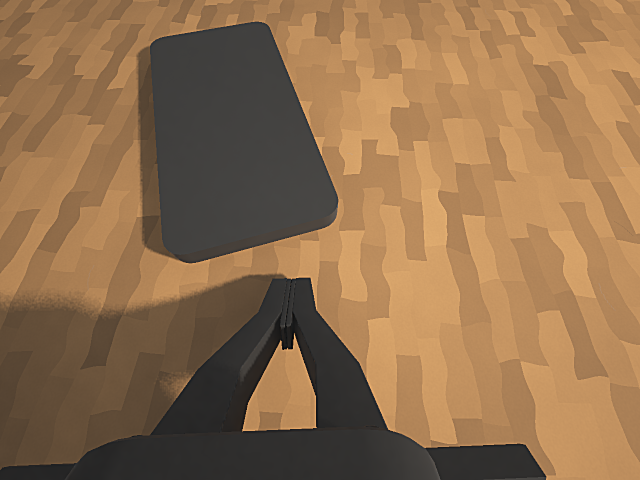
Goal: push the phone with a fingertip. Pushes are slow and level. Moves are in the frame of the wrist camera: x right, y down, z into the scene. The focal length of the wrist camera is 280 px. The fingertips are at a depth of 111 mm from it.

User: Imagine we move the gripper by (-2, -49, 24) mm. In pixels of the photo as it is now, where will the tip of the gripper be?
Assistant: (293, 178)

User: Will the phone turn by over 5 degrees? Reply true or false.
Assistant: true
